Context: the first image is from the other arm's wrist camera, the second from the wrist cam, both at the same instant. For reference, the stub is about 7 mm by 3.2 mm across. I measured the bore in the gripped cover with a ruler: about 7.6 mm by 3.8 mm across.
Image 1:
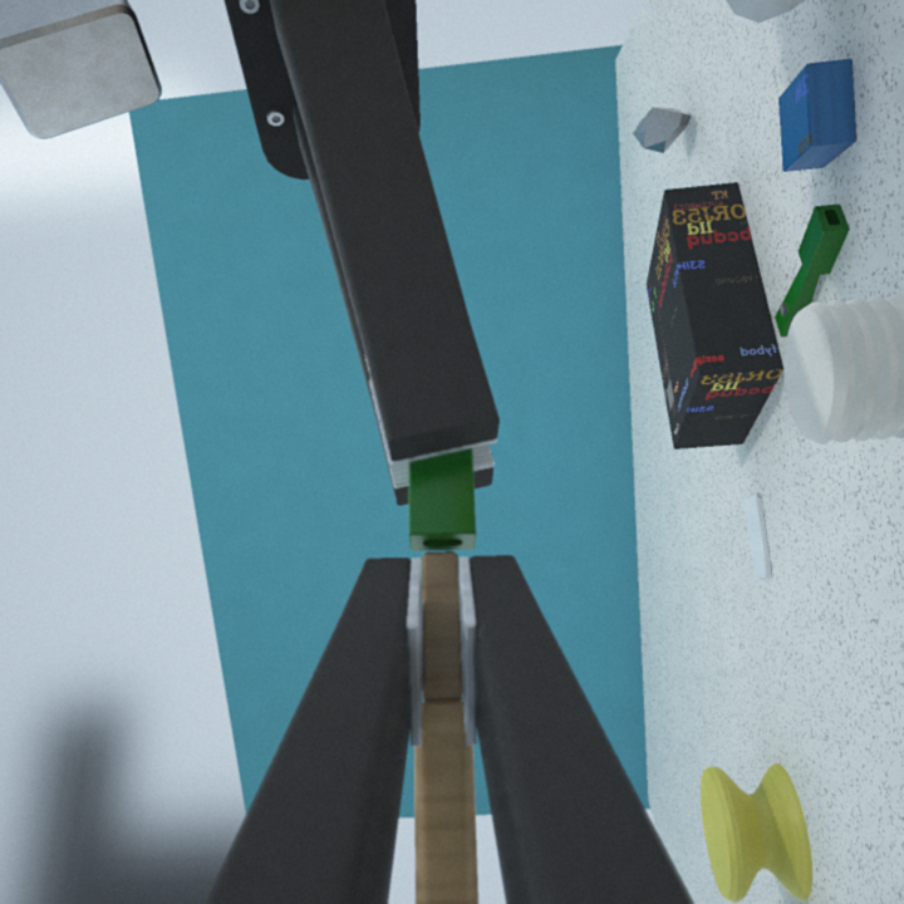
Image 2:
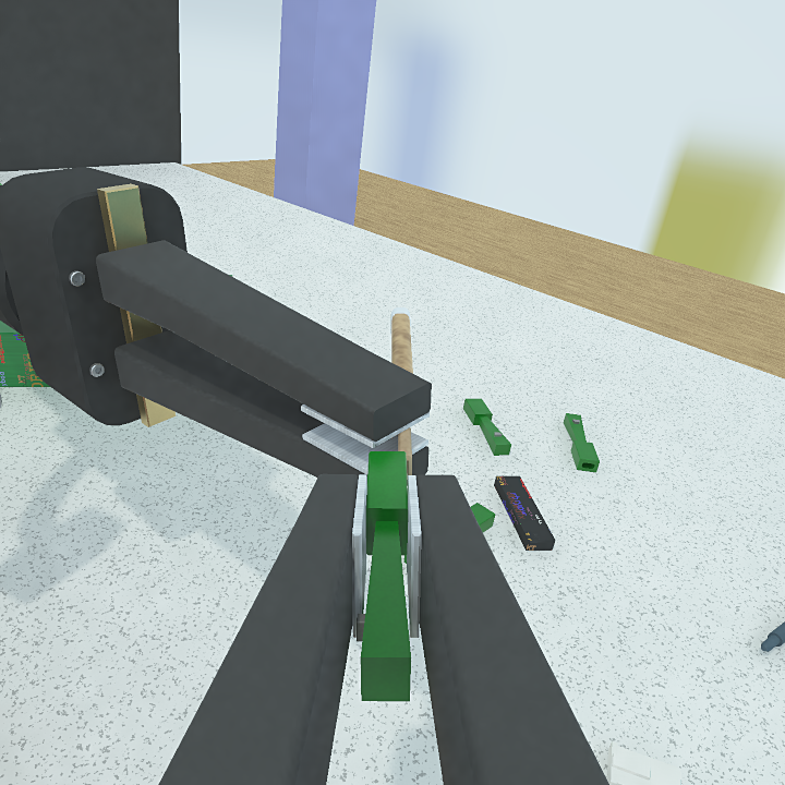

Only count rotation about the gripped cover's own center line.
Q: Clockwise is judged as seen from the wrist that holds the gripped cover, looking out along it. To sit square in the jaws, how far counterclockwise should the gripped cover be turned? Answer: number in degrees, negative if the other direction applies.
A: 0
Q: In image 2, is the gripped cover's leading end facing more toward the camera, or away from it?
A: away
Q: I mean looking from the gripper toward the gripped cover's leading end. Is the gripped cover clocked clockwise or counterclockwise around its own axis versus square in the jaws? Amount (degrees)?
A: 0°
